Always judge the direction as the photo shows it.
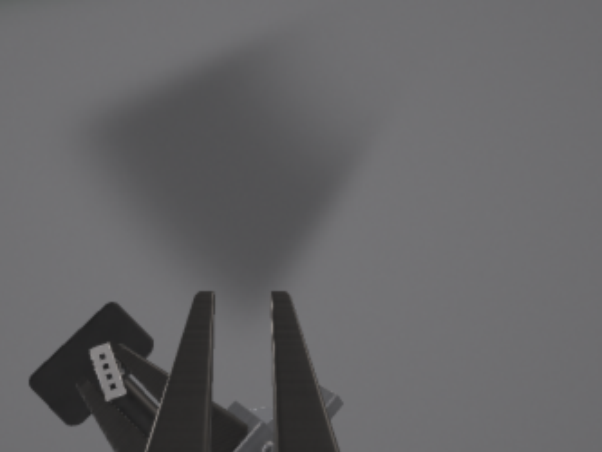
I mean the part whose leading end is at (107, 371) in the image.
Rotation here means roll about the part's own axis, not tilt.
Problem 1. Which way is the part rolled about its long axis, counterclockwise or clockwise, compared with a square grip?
clockwise
